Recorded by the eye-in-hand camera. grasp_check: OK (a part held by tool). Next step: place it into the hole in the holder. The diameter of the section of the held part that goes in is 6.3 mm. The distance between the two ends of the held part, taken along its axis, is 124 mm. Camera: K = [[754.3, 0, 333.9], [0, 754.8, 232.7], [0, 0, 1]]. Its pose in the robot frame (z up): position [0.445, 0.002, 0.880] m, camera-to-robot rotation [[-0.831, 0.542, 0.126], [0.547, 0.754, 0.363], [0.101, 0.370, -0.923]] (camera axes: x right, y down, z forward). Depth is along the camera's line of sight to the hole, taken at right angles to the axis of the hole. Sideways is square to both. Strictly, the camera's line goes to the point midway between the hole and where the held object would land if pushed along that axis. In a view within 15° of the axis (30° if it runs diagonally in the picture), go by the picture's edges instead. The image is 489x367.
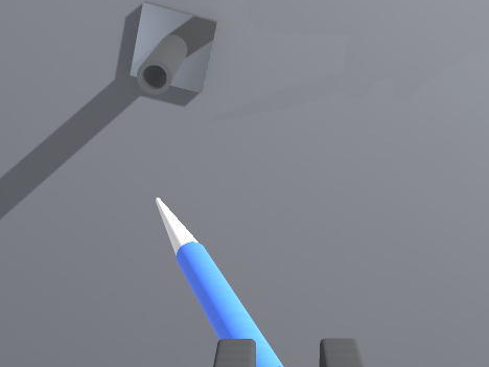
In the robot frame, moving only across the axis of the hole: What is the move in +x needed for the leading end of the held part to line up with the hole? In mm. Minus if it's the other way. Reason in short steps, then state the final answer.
Move right ≈ -14.5 mm, along [-0.48, 0.88, 0.00]
Move away from the camera ≈ -29.5 mm, along [0.88, 0.48, 0.00]
x: -14.5 × -0.48 + -29.5 × 0.88 = -19.0 mm
Answer: -19.0
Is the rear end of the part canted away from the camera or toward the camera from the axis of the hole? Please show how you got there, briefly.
Leading end at x=157, y=199
50 mm back along its center line: x=194, y=261
If it were straight, that would be at x=131, y=274
The difference has a component of 32.7 px toward the camera
At about 4.14 px/mm, that's 32.7 / 4.14 = 7.9 mm
Its rear end leans asin(7.9 / 50) = 9° that way, so its leading end points away from the camera
Answer: toward
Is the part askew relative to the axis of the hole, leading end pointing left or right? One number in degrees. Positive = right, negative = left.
-13
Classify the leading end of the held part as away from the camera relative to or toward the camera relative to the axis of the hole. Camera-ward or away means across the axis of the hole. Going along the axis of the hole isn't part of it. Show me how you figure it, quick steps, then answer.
Leading end at x=157, y=199, hole at x=154, y=77
Gap along the axis ≈ 7.9 mm
Pushed straight in, it lands at x=160, y=191
Its miss has a component of 100.4 px away from the camera
Scale that way ≈ 3.4 px/mm
Offset = 100.4 / 3.4 = 29.5 mm
Answer: away
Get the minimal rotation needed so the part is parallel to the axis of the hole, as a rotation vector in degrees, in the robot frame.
[7, 14, 0]
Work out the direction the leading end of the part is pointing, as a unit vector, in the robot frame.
[0.25, -0.12, -0.96]
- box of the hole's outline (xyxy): [142, 65, 166, 89]
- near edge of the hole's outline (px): x=159, y=66
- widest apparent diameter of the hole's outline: 25 px
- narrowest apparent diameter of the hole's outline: 24 px
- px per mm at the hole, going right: 3.8
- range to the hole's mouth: 21.7 cm
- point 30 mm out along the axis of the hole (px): x=139, y=100
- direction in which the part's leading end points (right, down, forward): [-0.37, -0.31, 0.87]
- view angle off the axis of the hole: 12 deg
